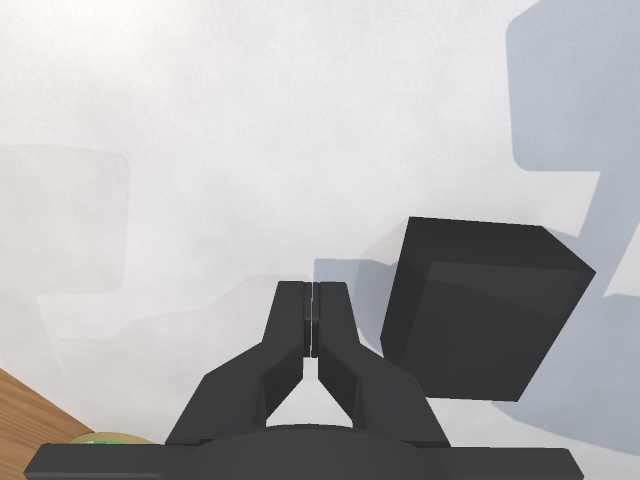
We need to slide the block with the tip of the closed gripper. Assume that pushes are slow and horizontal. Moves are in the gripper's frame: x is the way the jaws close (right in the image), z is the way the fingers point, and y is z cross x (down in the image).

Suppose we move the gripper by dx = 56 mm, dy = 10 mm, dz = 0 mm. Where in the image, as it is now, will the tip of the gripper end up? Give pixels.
(464, 324)

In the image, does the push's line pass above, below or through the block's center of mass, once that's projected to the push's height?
Through it

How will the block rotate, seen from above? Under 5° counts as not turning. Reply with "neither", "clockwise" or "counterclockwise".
neither
